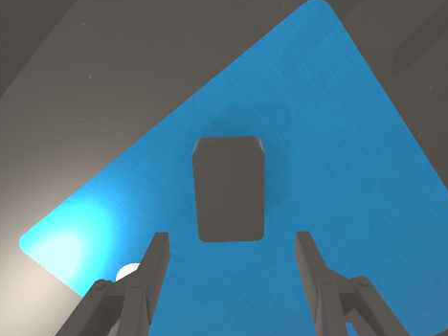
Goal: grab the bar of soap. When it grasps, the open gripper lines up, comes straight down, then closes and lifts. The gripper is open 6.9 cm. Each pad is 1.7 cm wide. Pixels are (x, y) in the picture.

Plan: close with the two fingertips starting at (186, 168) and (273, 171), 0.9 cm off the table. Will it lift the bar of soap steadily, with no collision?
Yes
